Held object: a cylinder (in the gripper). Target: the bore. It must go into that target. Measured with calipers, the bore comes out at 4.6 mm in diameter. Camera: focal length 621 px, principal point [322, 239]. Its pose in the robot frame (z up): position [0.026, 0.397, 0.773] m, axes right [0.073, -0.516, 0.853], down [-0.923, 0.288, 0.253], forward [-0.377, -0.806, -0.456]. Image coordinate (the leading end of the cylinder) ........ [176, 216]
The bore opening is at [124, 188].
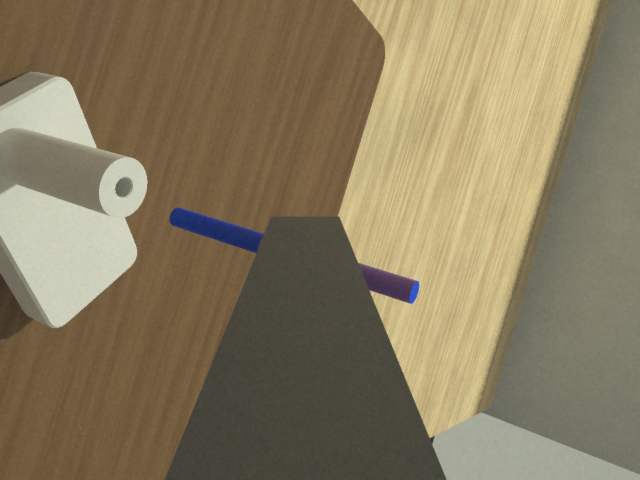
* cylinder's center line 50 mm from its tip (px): [374, 279]
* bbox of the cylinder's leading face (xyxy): [169, 207, 183, 226]
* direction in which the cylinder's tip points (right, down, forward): [-0.85, -0.25, 0.46]
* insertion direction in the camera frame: [-0.85, -0.25, 0.46]
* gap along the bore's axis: 12 mm
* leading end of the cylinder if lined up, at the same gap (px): [163, 199]
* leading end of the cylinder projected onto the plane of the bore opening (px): [138, 204]
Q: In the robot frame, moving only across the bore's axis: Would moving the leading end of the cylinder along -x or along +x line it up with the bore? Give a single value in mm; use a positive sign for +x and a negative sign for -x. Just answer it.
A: 5
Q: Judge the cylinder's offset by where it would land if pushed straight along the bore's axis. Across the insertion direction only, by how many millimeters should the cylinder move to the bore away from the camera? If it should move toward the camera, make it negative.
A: -6 mm
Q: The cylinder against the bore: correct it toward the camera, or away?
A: toward the camera
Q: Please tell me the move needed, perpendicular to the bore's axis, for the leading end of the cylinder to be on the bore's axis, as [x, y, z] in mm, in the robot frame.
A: [5.0, 3.9, 0.0]
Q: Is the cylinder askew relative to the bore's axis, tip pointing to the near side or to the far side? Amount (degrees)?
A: 0 degrees
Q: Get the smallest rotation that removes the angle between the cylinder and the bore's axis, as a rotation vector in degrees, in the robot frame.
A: [0, 0, 0]
